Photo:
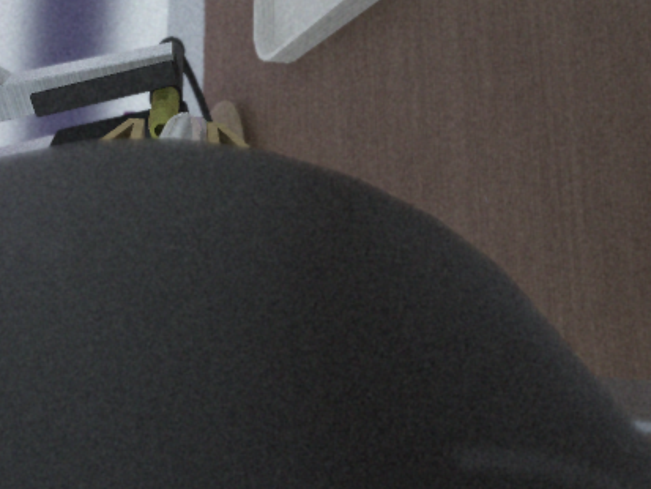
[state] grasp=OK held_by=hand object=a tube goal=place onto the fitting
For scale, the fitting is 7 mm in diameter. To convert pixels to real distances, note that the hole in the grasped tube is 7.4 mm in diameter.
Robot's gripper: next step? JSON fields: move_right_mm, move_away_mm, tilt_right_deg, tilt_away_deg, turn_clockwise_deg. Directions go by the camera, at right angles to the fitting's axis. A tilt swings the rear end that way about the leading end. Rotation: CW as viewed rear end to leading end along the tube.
{"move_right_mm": -5.7, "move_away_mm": 0.3, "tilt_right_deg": 8, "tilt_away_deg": 0, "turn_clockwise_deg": 0}
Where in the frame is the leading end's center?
(187, 135)
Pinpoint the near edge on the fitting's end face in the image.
(162, 119)
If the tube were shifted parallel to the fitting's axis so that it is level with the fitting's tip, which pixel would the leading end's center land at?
(187, 131)
